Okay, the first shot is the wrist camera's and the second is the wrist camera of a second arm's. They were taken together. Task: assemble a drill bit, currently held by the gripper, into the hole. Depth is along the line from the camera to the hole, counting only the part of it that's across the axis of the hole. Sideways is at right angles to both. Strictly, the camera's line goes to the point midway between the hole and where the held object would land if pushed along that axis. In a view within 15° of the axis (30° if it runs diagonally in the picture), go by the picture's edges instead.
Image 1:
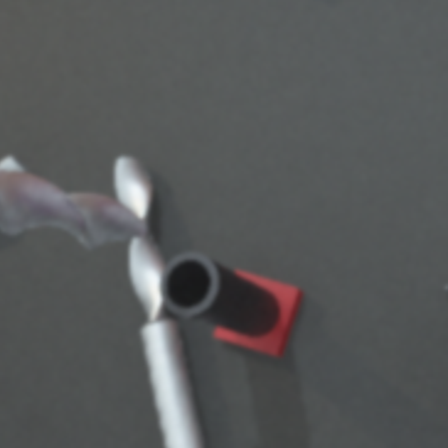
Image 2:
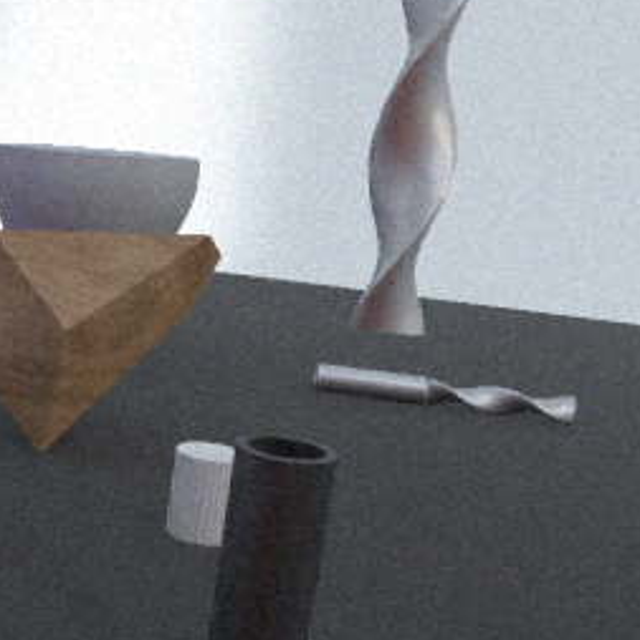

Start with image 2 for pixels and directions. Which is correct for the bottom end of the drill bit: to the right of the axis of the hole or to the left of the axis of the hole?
right
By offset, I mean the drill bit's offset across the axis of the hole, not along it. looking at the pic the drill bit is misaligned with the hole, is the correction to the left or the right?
to the left
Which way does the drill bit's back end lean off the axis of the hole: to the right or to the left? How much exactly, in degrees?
0.9° left
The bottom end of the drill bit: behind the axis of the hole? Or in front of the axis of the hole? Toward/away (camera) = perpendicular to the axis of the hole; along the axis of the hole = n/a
in front
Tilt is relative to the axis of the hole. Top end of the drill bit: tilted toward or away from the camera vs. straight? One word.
away
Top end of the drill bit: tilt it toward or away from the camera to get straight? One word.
toward
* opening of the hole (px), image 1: (188, 283)
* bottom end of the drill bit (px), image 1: (124, 229)
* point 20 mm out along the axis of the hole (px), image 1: (156, 270)
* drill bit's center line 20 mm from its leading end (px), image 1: (81, 218)
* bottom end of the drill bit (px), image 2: (385, 331)
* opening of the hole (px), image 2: (286, 448)
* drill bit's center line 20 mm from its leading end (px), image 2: (405, 201)
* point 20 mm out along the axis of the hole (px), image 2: (304, 331)
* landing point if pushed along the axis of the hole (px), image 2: (362, 468)
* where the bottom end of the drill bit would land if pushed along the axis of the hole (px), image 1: (161, 247)
